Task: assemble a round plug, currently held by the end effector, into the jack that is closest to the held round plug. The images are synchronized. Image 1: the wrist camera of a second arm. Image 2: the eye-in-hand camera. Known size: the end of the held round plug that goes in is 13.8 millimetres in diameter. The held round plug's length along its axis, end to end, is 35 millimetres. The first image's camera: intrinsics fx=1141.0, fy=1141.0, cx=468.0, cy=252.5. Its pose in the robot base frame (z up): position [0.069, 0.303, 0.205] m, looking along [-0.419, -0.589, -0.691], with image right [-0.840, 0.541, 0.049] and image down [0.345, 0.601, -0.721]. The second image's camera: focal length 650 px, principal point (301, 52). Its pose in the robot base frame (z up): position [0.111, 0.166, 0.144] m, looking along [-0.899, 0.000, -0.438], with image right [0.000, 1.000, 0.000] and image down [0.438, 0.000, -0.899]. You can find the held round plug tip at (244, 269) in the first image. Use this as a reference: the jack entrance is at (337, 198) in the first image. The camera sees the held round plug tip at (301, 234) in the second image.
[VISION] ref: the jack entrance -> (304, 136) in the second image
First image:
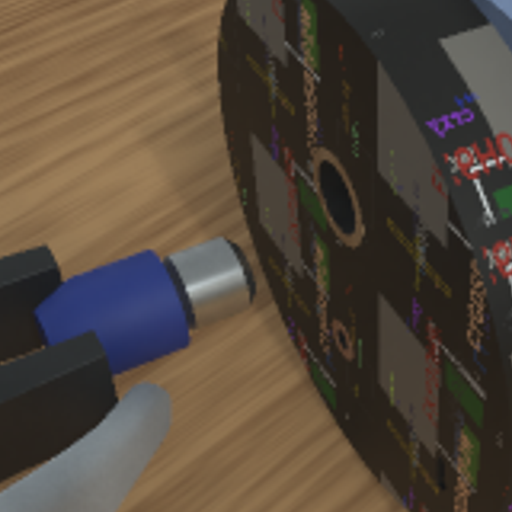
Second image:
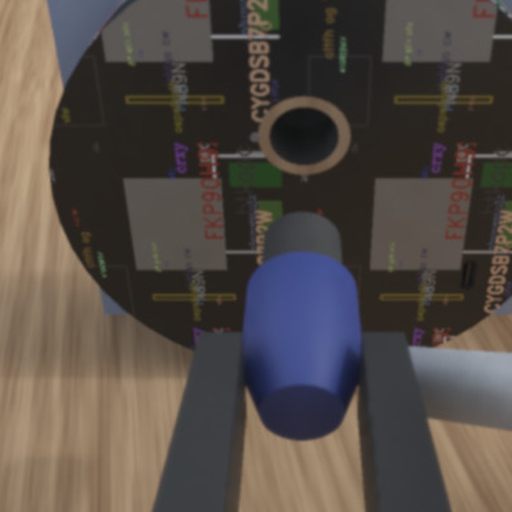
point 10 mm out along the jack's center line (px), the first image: (285, 216)
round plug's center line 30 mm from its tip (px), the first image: (75, 333)
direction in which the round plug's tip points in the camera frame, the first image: [0.84, -0.34, 0.42]
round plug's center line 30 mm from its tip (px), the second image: (301, 381)
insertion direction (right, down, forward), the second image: [0.00, -0.44, 0.90]
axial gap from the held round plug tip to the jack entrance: 18.4 mm
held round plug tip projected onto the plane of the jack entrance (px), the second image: (301, 173)
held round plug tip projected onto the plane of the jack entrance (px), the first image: (337, 233)
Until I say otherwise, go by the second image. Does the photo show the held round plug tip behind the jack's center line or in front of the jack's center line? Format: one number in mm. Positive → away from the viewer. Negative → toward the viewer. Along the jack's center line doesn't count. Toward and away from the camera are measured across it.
9.0
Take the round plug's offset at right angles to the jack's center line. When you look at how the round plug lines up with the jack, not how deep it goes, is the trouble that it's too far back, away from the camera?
Yes
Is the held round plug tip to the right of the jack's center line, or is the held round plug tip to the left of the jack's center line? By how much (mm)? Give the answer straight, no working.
left, 0.5 mm
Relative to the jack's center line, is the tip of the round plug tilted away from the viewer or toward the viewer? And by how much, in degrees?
0°
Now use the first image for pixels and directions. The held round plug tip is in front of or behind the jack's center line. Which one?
behind
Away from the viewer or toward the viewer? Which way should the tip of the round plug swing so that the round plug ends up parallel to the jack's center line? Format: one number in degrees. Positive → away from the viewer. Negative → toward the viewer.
0
